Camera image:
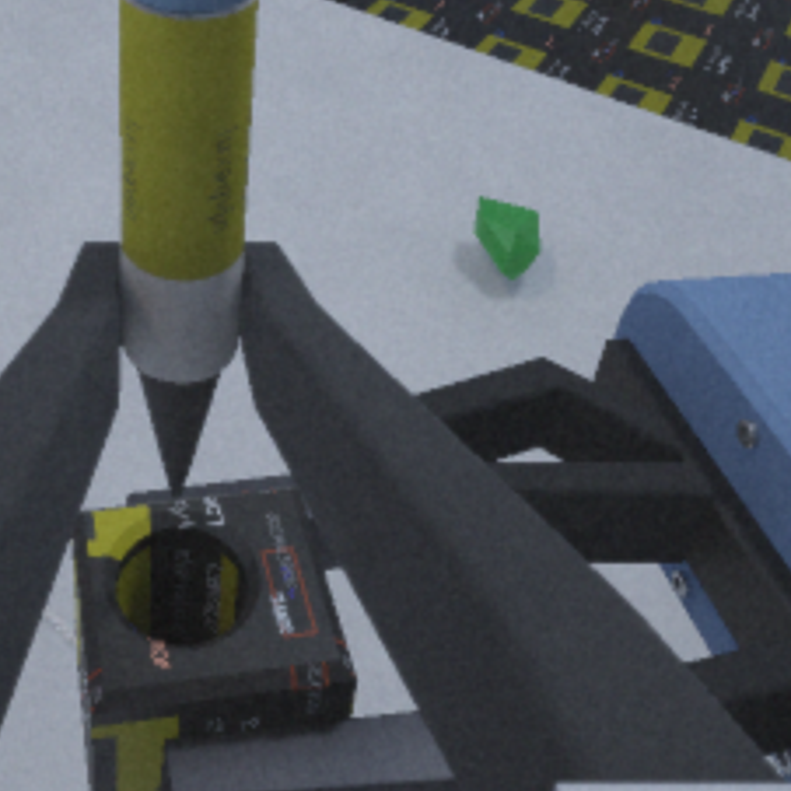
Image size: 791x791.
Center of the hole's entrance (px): (181, 575)
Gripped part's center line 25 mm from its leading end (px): (179, 373)
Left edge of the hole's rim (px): (115, 572)
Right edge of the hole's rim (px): (248, 578)
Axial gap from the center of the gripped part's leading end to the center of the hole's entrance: 17 mm
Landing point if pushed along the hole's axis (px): (174, 564)
